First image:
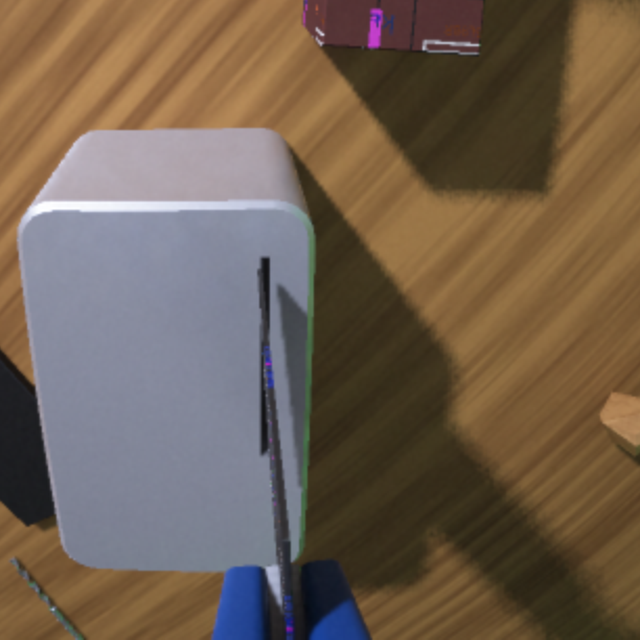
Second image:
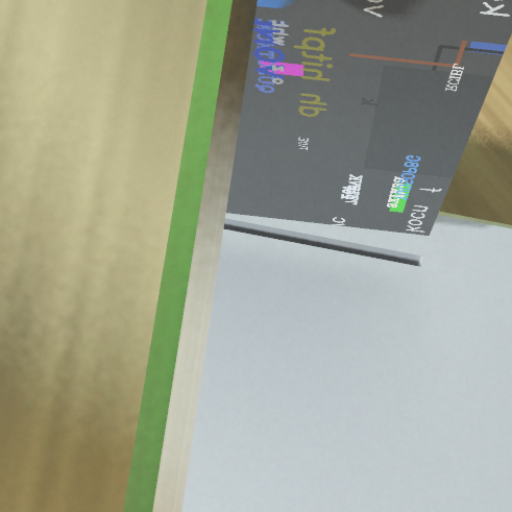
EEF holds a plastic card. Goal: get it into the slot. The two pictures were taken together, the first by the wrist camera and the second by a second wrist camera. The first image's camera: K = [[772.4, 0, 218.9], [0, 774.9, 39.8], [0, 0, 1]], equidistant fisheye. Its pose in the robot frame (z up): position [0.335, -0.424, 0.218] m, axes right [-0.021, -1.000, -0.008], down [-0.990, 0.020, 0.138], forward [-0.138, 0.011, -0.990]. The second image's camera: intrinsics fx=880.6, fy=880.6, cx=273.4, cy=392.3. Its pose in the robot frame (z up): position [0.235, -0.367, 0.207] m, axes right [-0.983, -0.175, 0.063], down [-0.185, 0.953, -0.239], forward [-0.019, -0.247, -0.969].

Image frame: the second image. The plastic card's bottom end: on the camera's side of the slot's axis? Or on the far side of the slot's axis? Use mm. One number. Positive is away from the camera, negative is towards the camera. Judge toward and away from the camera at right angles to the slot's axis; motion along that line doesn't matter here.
0
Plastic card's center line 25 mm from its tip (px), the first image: (271, 440)
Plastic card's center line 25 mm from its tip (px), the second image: (268, 137)
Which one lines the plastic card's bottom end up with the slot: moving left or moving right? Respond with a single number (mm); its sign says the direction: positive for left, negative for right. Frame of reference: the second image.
0
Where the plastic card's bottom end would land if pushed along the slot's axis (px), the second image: (267, 231)
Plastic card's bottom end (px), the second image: (269, 215)
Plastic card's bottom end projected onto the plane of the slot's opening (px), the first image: (265, 364)
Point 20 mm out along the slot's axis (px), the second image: (275, 177)
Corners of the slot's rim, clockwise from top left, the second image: (115, 197), (420, 255), (419, 266), (113, 207)
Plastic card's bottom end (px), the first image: (266, 379)
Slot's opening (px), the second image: (267, 231)
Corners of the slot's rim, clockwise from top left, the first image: (260, 258), (269, 258), (268, 455), (260, 455)
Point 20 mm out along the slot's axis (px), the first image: (269, 414)
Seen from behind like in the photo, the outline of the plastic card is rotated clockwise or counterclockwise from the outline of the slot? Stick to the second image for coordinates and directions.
counterclockwise
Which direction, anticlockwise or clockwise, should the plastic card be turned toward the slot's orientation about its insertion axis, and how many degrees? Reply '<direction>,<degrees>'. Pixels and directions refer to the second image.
clockwise,3
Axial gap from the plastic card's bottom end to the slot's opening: 6 mm
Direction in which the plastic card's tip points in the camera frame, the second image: [0.00, 0.25, 0.97]
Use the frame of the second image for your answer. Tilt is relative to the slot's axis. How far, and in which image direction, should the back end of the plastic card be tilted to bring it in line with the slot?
4° to the right
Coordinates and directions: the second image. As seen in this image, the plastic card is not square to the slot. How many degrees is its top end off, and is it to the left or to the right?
4 degrees, to the left
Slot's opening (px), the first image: (265, 364)
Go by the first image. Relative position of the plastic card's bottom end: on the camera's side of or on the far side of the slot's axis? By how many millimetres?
0 mm
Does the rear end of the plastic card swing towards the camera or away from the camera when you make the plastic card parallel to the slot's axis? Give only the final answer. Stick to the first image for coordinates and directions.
Away
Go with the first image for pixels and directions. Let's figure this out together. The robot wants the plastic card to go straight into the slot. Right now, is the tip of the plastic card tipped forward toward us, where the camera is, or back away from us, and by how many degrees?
Back away from us, 4 degrees.
